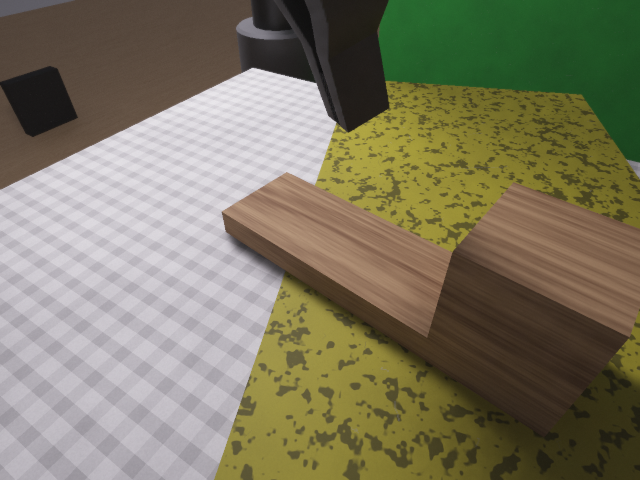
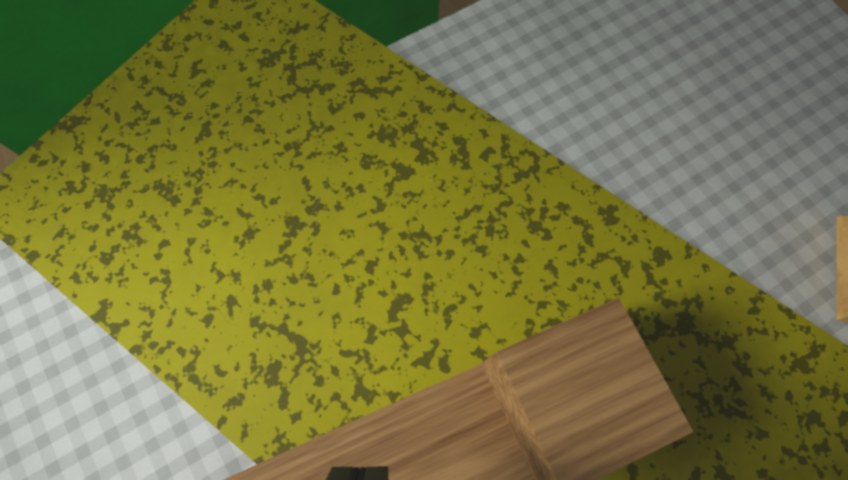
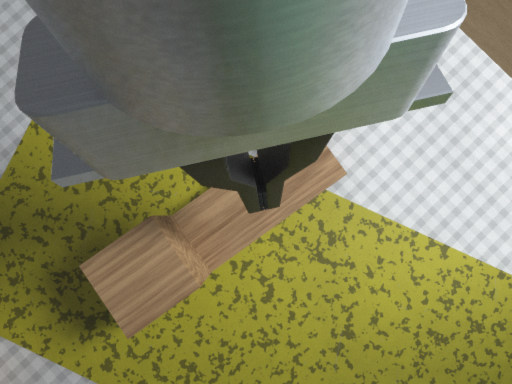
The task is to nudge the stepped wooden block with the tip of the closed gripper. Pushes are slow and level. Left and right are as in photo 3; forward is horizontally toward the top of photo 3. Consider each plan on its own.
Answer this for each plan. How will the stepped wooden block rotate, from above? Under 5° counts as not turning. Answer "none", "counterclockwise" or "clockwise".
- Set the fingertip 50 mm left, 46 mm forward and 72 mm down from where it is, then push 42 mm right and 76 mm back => clockwise
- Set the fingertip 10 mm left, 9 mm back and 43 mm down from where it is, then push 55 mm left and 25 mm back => none
